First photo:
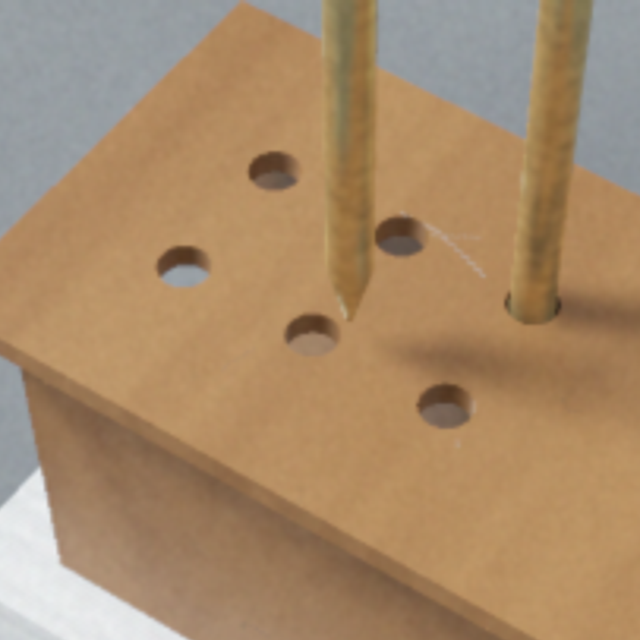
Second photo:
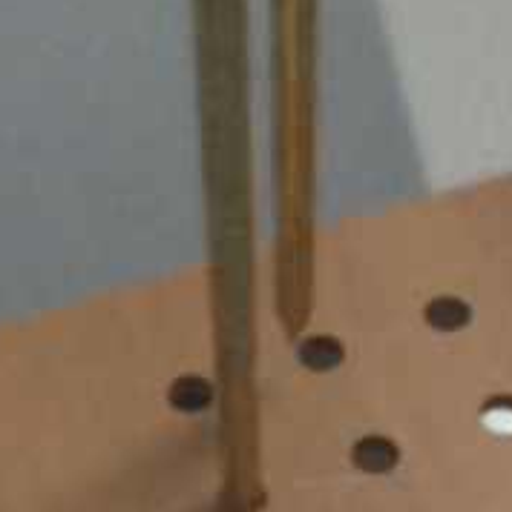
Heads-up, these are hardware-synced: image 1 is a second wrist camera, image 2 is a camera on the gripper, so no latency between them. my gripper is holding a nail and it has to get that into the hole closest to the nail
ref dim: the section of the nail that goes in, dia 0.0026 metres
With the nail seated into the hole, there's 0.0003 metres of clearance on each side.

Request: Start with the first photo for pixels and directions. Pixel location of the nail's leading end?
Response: (350, 319)

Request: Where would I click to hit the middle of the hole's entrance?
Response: (312, 334)

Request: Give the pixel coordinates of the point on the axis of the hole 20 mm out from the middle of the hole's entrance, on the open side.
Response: (306, 32)

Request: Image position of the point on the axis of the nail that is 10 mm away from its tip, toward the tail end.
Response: (350, 175)

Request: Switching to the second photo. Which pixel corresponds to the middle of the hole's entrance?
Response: (320, 353)

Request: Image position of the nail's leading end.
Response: (293, 347)

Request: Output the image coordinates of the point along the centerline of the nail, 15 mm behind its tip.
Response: (294, 153)

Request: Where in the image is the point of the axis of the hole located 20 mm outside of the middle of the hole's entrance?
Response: (324, 90)

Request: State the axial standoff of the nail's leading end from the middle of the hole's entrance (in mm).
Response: 2.0

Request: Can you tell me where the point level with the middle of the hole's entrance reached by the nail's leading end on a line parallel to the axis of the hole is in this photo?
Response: (293, 369)

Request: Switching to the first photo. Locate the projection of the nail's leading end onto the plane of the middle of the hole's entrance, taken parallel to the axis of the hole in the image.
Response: (350, 344)

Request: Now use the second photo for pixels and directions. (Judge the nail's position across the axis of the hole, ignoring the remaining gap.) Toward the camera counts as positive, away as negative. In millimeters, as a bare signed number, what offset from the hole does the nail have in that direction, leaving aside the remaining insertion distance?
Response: 1.3

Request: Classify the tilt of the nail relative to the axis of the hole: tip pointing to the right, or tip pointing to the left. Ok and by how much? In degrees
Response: 0 deg

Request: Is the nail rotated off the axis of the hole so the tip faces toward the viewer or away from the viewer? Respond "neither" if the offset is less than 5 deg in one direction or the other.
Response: neither
